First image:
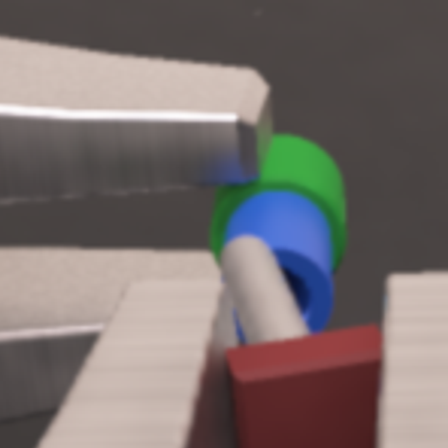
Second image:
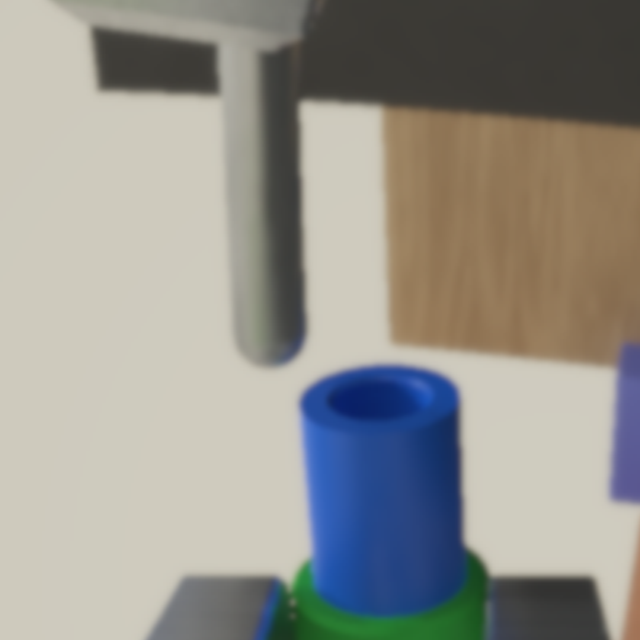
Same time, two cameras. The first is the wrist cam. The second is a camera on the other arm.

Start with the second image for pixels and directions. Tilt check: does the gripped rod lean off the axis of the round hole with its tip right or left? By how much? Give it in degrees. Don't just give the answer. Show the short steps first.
Tip at (271, 368)
10 mm back along its center line: (264, 198)
If it were straight, that would be at (258, 206)
The difference has a component of 5.5 px right
At about 17.64 px/mm, that's 5.5 / 17.64 = 0.3 mm
Its tail end leans asin(0.3 / 10) = 2° that way, so its tip points left
So: left, 2°

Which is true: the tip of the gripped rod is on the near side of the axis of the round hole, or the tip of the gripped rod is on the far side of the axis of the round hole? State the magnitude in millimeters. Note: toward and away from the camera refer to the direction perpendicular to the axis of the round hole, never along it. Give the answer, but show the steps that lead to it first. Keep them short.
The second image: tip at (271, 368), round hole at (379, 397)
The first image: tip at (242, 253), round hole at (275, 300)
Let g be the gap along the axis, d the offset away from the second image's camera, and s the offset to the right in the second image
s ≈ -6.3 mm
In the second image it looks 2.1 mm out along the axis: 0.9 g + 0.43 d + 0.02 s = 2.1
In the first image it looks -2.9 mm across the axis (right is positive): 0.96 d + 0.27 s = -2.9
Solving: g = 3.1 mm, d = -1.2 mm
So: near side, 1.2 mm

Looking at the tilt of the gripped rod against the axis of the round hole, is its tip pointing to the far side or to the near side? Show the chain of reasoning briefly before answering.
If it were straight, the gripped rod would be seen about 66° from end-on
It's seen about 77° from end-on
Its tail end leans 77 - 66 = 11° to the far side, so its tip points to the near side
So: near side

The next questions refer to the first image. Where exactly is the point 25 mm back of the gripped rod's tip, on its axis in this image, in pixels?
(303, 397)

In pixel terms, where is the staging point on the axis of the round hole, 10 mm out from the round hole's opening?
(273, 355)

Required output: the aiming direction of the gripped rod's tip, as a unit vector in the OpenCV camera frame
[-0.31, -0.40, 0.86]

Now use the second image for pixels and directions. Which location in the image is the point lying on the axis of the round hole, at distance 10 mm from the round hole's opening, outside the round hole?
(371, 241)

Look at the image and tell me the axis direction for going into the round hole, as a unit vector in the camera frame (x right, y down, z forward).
[0.00, 0.85, 0.53]

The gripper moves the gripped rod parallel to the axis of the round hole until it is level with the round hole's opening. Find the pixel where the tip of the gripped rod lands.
(275, 414)

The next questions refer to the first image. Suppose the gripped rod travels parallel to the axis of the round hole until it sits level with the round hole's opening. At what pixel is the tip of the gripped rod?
(243, 238)
